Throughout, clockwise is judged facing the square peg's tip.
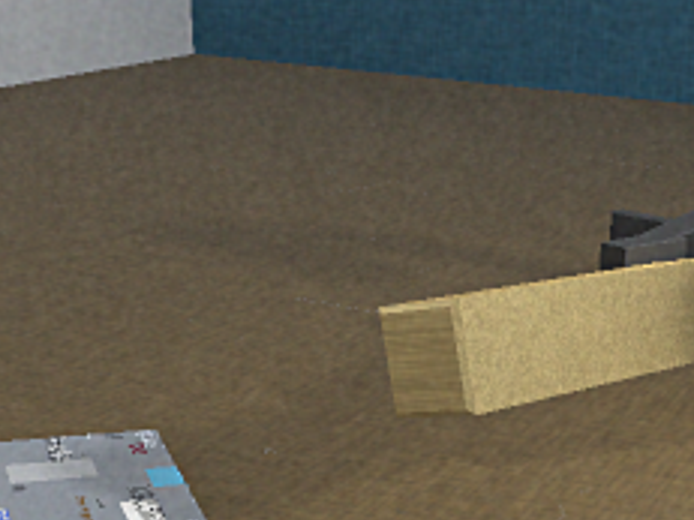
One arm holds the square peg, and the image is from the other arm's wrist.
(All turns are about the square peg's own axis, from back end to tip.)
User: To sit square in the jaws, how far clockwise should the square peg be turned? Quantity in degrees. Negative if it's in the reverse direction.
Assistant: 15
